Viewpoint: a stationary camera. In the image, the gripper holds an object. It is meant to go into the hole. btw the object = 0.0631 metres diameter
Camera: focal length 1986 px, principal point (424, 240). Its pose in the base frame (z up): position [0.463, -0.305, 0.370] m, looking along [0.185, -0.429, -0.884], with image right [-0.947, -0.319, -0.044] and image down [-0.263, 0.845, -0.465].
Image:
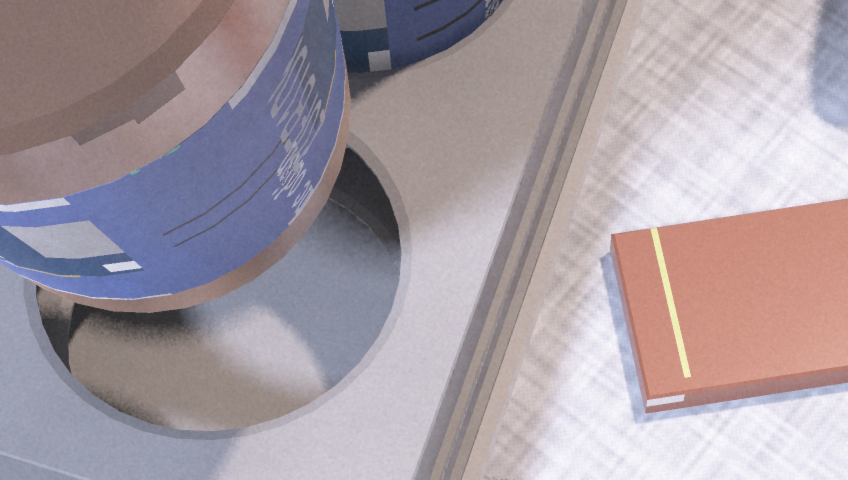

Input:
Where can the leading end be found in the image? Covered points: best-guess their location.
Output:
(146, 110)
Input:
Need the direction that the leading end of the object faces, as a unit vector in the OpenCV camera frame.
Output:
[0.01, 0.15, 0.99]
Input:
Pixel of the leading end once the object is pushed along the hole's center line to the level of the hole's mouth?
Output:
(195, 263)
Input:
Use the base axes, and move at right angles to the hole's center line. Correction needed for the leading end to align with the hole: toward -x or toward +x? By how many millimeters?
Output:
-x, 3.3 mm
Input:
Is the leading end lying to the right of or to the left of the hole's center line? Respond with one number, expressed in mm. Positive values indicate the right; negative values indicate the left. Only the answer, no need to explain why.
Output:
-4.0
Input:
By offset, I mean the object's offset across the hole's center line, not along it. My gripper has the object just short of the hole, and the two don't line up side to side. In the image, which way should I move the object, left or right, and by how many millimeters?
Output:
Right, 4.0 mm
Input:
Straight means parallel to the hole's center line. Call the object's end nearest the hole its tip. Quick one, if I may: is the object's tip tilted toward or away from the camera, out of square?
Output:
Away
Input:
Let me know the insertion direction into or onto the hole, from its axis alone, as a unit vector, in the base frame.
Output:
[0.00, 0.00, -1.00]
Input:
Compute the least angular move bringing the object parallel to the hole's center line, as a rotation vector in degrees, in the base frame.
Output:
[18, 8, 0]
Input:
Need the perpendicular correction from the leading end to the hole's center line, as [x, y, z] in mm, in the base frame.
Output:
[-3.3, -2.2, 0.0]
